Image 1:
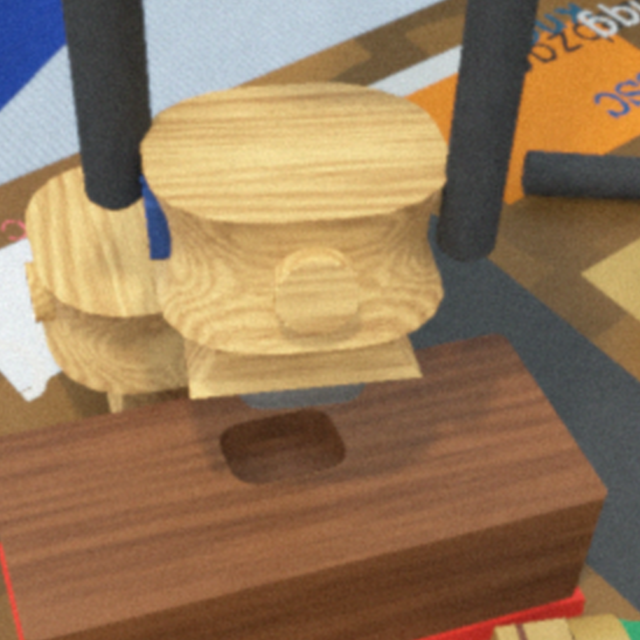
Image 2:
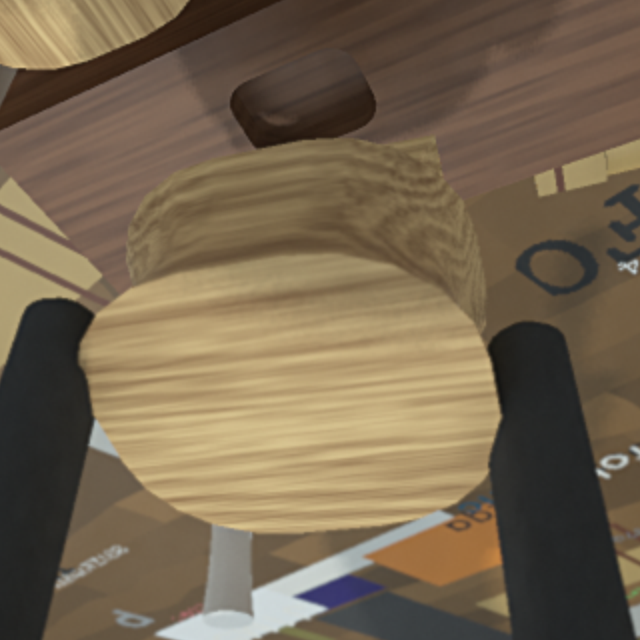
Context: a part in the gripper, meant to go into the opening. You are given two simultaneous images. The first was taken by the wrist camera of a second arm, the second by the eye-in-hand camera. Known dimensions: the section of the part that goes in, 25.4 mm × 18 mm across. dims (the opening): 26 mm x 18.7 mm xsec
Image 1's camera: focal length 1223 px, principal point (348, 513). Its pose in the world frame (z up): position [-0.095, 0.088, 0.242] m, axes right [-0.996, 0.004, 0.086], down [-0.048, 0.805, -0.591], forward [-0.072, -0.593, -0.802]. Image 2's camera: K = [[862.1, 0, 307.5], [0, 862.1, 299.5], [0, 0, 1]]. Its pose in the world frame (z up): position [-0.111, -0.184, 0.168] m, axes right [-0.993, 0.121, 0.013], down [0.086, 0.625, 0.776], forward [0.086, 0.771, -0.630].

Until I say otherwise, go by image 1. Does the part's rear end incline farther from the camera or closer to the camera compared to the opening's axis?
farther
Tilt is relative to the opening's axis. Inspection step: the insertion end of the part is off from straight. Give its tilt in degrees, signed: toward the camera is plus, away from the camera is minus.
6°
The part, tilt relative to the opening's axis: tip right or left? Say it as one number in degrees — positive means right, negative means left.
+3
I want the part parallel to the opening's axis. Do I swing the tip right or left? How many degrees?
left, 3°
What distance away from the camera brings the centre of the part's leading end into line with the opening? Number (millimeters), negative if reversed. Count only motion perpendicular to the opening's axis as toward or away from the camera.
+4
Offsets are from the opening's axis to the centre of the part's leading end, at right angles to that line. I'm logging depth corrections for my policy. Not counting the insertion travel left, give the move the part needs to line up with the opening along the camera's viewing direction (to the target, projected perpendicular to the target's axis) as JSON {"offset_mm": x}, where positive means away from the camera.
{"offset_mm": 4}
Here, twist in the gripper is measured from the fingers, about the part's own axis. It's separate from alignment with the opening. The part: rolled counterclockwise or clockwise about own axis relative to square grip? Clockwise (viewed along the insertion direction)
counterclockwise
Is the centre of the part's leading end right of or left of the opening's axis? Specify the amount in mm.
right, 3 mm
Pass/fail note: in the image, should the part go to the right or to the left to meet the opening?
To the left
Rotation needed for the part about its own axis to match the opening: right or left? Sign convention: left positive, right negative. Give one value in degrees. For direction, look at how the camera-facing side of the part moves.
-11
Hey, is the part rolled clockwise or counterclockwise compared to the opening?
clockwise
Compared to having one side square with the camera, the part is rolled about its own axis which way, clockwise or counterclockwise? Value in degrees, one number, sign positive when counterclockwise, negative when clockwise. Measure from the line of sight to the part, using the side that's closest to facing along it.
+7
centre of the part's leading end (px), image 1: (299, 380)
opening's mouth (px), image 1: (282, 445)
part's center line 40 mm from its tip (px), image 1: (295, 198)
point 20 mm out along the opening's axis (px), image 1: (284, 377)
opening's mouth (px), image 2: (303, 106)
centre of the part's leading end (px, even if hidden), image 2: (319, 200)
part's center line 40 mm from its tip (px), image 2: (298, 362)
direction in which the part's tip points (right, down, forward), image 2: [0.08, -0.65, 0.76]
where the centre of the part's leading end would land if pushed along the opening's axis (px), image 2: (321, 122)
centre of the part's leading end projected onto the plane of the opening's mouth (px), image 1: (296, 459)
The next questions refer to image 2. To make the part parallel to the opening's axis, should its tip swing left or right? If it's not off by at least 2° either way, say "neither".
left
